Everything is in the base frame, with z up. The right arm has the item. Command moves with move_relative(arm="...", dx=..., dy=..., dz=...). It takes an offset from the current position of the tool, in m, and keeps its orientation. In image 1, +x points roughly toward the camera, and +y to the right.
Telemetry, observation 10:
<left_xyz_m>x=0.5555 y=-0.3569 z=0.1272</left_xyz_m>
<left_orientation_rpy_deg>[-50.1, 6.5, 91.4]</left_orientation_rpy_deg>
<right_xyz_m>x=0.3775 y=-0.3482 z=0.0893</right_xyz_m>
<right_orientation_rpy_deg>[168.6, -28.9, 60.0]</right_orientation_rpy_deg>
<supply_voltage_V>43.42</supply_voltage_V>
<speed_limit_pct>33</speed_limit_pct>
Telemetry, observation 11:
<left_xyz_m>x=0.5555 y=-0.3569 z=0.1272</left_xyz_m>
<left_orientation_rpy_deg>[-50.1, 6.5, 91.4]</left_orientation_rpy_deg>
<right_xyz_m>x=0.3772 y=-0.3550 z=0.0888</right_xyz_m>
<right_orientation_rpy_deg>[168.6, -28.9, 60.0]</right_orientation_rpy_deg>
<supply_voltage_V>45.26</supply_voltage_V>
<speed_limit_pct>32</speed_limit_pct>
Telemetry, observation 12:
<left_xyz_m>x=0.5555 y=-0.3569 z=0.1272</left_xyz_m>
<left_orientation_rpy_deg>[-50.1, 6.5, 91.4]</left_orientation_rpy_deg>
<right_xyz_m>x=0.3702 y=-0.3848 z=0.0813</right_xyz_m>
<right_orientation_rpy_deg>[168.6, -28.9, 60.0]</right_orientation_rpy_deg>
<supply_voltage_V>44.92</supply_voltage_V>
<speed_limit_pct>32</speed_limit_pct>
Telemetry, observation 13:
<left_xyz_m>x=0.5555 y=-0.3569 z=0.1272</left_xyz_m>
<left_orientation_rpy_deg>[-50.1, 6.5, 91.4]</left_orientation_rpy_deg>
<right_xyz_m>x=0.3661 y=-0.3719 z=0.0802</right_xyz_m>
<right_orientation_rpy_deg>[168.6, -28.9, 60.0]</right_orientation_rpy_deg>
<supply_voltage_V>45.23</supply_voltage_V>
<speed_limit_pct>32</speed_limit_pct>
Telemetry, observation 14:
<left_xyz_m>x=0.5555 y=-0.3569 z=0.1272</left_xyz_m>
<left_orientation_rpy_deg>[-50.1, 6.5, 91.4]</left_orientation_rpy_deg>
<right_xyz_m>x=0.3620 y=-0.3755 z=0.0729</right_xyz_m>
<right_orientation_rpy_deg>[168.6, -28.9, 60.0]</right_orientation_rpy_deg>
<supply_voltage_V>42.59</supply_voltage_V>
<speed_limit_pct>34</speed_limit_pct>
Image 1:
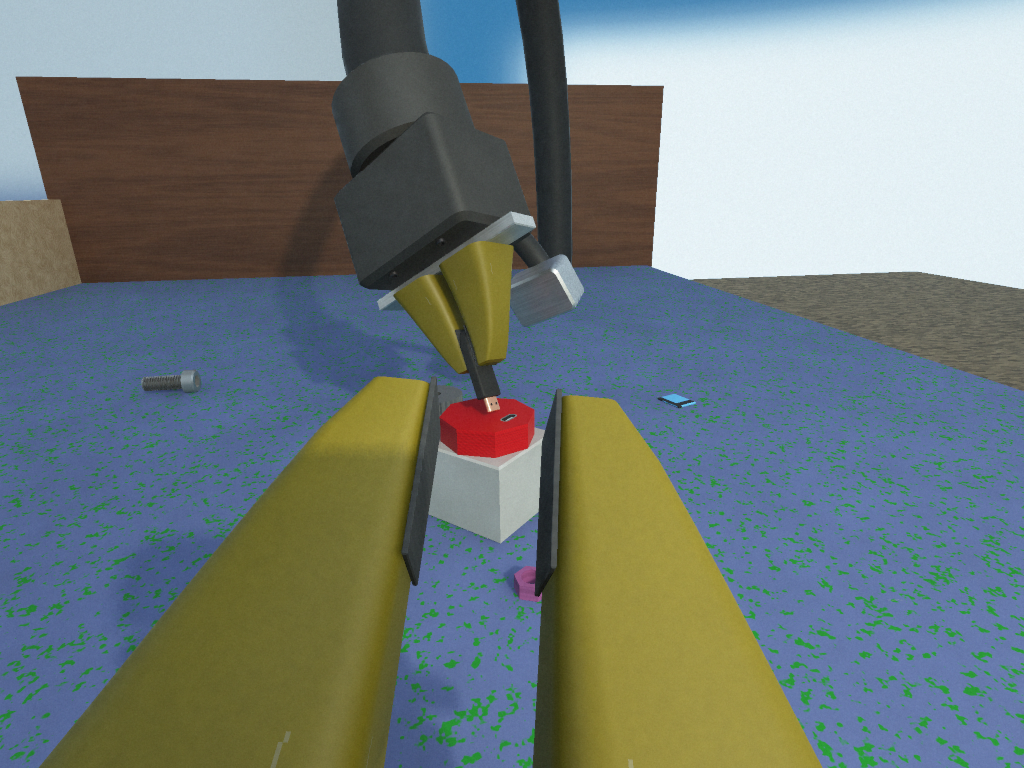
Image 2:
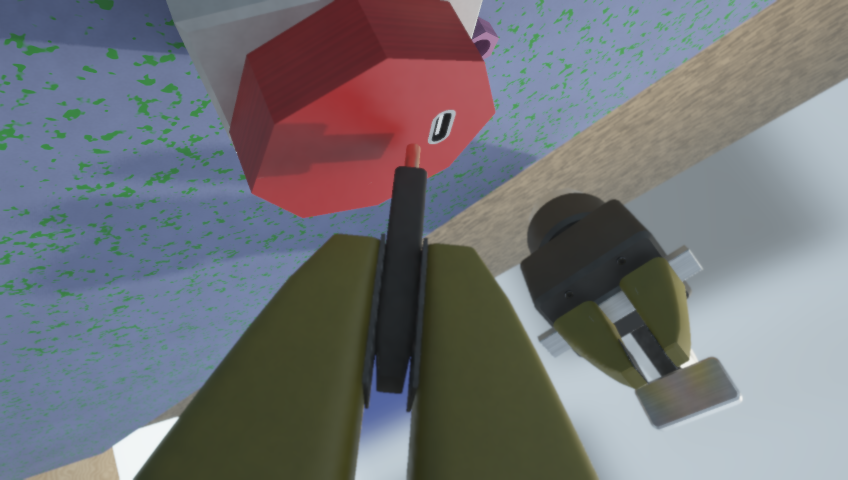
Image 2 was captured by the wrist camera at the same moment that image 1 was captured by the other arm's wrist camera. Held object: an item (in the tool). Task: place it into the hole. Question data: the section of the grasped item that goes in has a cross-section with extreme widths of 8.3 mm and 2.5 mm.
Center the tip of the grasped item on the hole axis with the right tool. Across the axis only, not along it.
move_relative(arm="right", dx=0.0015, dy=0.0069, dz=0.0000)
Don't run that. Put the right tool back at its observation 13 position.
move_relative(arm="right", dx=0.0041, dy=0.0036, dz=0.0073)
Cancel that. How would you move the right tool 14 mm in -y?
move_relative(arm="right", dx=0.0000, dy=-0.0140, dz=0.0000)
